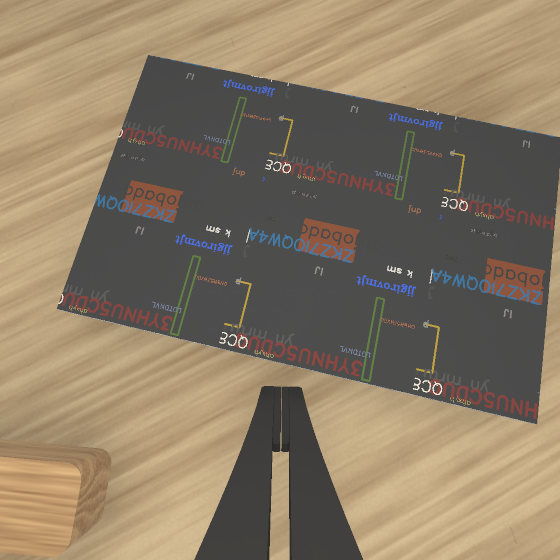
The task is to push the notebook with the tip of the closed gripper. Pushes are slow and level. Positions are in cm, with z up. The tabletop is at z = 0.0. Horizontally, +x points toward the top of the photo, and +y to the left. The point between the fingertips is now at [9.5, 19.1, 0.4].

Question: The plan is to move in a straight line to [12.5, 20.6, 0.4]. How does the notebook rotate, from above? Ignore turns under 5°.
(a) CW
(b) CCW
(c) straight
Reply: a
